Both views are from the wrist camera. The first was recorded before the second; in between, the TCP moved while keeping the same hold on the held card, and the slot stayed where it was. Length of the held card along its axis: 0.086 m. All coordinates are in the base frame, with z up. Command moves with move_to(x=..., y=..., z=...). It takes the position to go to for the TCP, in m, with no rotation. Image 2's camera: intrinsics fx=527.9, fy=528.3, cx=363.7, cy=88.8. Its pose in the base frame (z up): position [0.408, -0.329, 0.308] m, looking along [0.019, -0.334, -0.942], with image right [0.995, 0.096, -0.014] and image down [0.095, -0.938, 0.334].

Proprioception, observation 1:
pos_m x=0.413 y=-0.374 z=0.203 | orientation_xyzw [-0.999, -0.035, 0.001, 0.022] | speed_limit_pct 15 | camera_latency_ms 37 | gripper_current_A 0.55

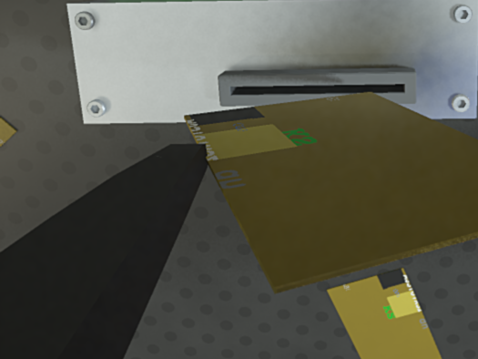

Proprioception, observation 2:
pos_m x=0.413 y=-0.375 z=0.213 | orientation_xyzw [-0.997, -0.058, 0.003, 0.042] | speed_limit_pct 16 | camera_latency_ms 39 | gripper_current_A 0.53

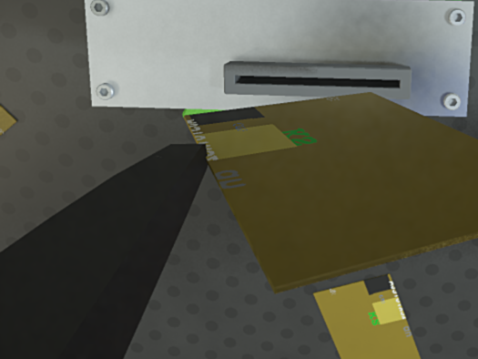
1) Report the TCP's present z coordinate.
0.213 m
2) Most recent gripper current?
0.53 A
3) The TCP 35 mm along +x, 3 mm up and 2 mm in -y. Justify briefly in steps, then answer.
Now at x=0.413 y=-0.375 z=0.213
Move by x=0.035 y=-0.002 z=0.003
x: 0.413 + 0.035 = 0.448
y: -0.375 - 0.002 = -0.377
z: 0.213 + 0.003 = 0.216
Answer: move_to(x=0.448, y=-0.377, z=0.216)
